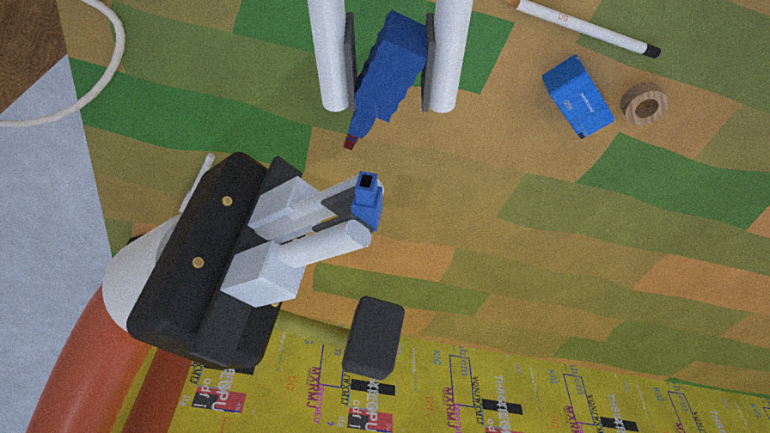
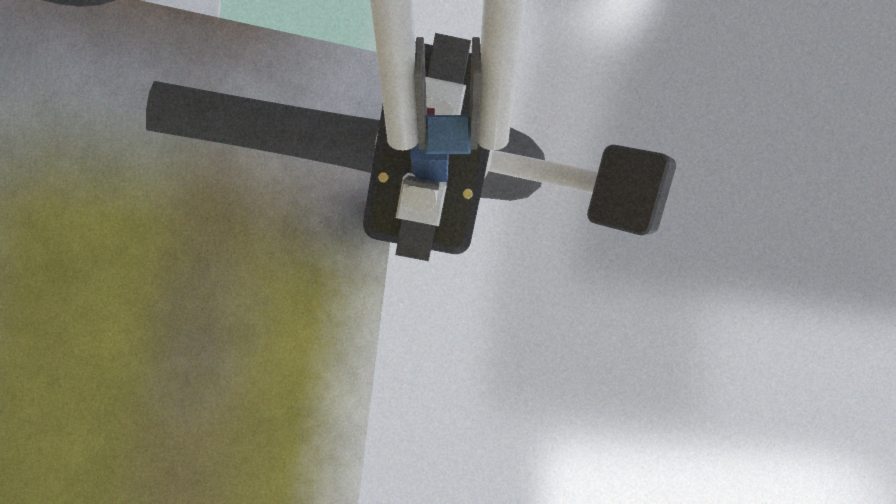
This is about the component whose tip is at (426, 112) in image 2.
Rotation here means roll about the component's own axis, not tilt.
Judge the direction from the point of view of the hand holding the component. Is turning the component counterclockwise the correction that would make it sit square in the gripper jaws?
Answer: Yes

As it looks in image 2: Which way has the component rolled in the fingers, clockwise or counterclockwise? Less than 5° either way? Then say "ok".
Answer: Counterclockwise

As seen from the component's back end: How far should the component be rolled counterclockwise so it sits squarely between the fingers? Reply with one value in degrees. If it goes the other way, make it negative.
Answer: 10
